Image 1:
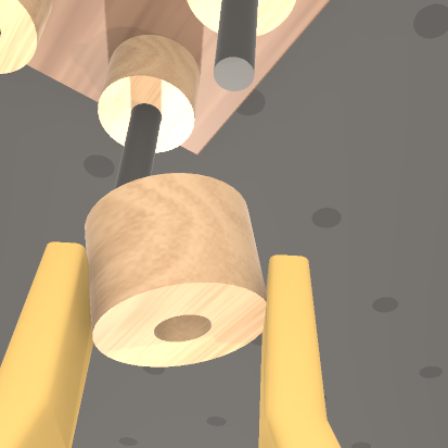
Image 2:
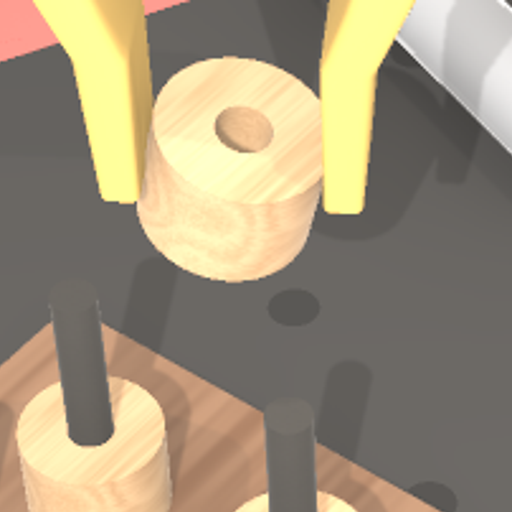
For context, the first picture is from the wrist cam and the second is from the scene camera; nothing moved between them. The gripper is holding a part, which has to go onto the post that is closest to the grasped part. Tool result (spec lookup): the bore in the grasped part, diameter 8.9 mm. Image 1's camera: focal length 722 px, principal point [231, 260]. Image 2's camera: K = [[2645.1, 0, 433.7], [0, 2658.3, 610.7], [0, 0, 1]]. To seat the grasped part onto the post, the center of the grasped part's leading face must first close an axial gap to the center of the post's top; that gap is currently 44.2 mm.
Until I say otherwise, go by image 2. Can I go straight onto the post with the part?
Not yet. Swing the part's tail end 11° left and 10° farther from the camera, pivoting on its leading end. Move the part 9 mm right and 3 mm closer to the camera. Then guide it straight on.

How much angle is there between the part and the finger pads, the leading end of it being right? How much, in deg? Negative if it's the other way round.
-13
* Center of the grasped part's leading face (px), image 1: [167, 224]
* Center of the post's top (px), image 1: [233, 74]
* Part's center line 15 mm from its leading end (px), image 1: [179, 302]
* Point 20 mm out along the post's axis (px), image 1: [228, 138]
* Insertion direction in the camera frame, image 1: [0.05, -0.77, 0.64]
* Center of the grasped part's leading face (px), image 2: [223, 209]
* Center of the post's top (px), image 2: [288, 415]
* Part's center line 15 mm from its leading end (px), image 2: [239, 148]
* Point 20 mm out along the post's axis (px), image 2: [284, 330]
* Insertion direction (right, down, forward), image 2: [-0.01, 0.62, 0.78]
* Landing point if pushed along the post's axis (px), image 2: [237, 405]
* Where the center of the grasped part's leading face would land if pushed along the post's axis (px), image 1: [191, 65]
